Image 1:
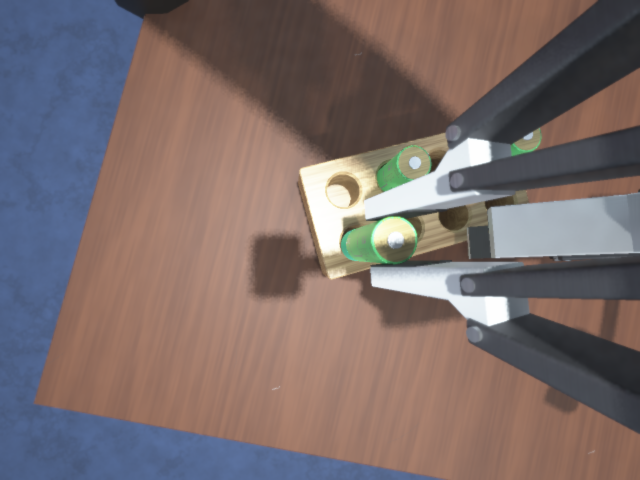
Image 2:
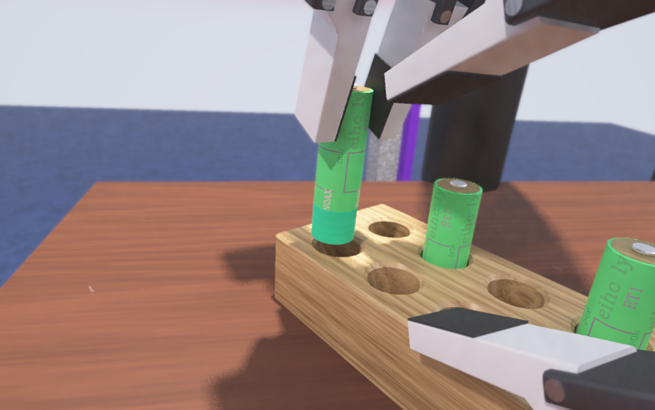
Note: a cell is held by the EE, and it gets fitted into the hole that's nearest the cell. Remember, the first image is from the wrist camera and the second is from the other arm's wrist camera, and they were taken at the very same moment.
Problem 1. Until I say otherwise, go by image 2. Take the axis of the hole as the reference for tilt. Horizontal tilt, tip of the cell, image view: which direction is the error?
Left
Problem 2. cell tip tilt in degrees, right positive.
-2
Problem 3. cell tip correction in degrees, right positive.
2
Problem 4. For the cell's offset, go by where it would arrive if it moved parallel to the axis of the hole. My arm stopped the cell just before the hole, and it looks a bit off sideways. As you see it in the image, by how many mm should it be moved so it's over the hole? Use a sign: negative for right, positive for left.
-3.4 mm
